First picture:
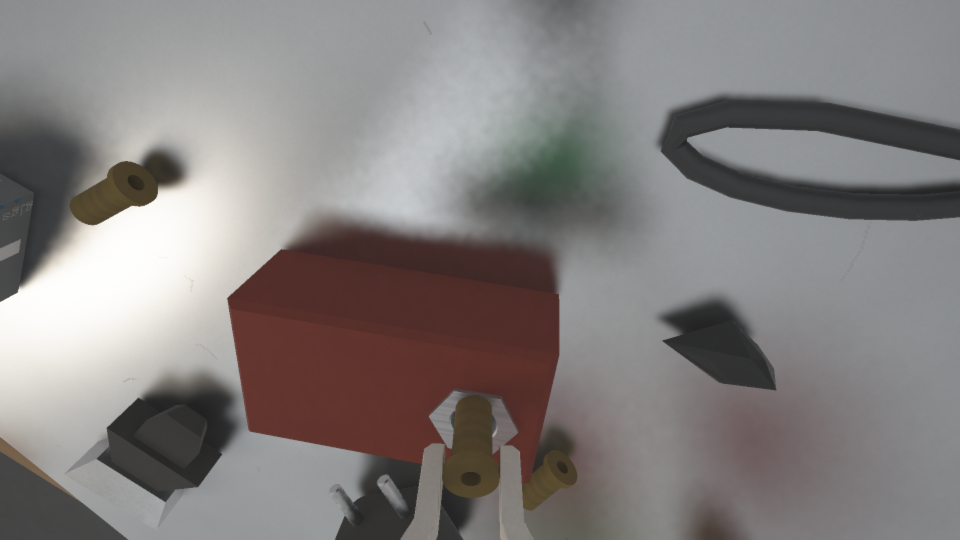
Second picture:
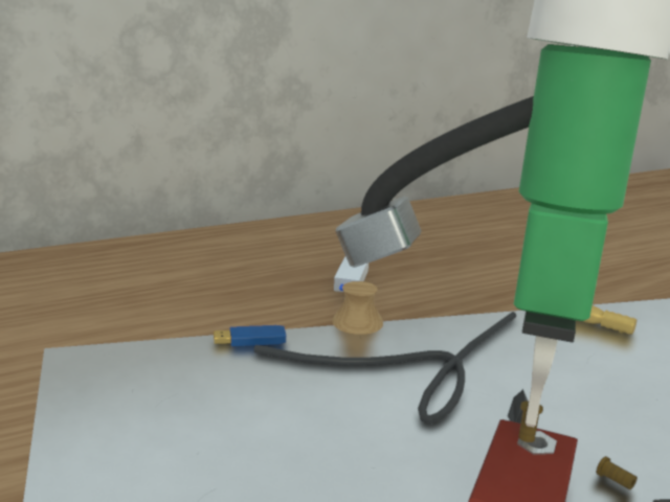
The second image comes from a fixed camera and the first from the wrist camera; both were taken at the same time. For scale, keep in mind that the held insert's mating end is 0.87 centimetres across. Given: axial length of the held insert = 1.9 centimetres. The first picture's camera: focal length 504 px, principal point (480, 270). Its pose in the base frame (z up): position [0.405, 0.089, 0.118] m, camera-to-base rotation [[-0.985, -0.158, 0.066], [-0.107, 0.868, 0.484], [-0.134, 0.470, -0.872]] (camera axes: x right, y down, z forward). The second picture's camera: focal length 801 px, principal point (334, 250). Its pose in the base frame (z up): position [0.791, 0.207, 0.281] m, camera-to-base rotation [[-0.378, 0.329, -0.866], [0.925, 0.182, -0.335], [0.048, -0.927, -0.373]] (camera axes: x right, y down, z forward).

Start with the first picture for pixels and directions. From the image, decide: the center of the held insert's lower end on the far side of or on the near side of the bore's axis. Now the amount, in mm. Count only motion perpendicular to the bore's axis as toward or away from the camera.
Near side, 6 mm
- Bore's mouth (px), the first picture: (473, 424)
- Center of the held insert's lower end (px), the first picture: (473, 409)
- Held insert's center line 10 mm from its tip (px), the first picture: (472, 442)
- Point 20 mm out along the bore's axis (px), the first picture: (459, 495)
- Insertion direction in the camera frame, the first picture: [0.13, -0.47, 0.87]
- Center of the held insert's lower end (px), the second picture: (526, 438)
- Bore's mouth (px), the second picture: (537, 441)
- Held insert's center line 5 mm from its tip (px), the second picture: (528, 430)
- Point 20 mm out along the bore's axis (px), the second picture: (542, 410)
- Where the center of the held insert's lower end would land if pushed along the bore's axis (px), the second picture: (526, 439)
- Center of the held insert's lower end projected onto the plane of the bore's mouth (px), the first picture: (474, 407)

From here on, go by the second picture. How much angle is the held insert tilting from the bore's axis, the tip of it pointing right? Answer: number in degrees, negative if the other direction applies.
-1
